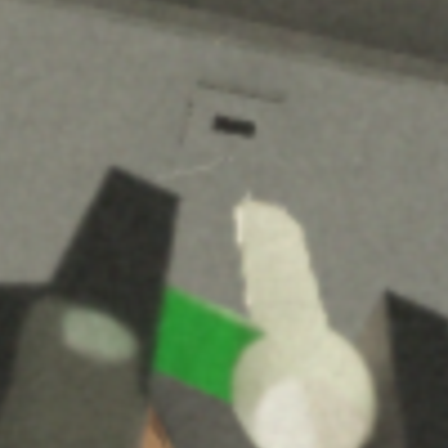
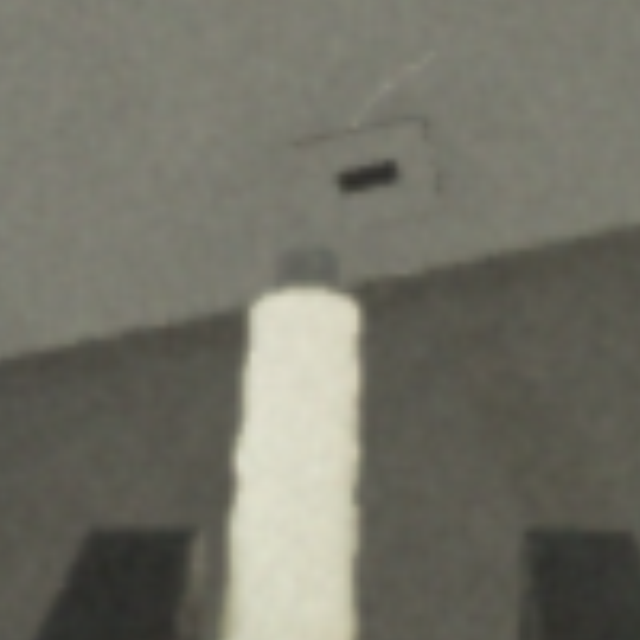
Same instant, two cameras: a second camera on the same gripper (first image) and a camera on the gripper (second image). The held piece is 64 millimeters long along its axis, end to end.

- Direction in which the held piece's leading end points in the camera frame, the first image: [-0.05, -0.13, 0.99]
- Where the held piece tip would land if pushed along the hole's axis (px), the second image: (316, 164)
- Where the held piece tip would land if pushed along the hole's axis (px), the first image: (260, 149)
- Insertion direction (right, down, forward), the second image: [0.00, -0.35, 0.94]
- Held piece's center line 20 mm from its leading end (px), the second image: (301, 388)
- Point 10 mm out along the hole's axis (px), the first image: (233, 151)

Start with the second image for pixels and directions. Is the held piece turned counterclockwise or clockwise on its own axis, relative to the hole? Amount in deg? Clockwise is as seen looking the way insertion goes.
Hard to tell from this view: somewhere between 37 degrees clockwise and 8 degrees clockwise. I'd look again from closer, or from another side.

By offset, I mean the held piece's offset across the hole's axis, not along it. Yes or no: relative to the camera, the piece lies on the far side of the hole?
No

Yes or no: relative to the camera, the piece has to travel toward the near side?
No
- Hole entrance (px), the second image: (367, 177)
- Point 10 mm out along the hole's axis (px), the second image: (366, 222)
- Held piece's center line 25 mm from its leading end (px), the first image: (277, 267)
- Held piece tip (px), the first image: (263, 200)

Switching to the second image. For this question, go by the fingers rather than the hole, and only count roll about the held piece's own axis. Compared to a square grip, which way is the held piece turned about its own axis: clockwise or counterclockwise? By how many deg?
Unclear from this view: somewhere between 18 degrees clockwise and 11 degrees counterclockwise. A closer look or another angle would help.
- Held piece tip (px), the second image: (309, 252)

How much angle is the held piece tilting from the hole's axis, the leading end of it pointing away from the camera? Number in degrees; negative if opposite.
-4

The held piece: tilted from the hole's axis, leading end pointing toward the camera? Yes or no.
Yes
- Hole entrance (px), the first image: (233, 126)

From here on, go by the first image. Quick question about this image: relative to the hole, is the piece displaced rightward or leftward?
It's displaced rightward.
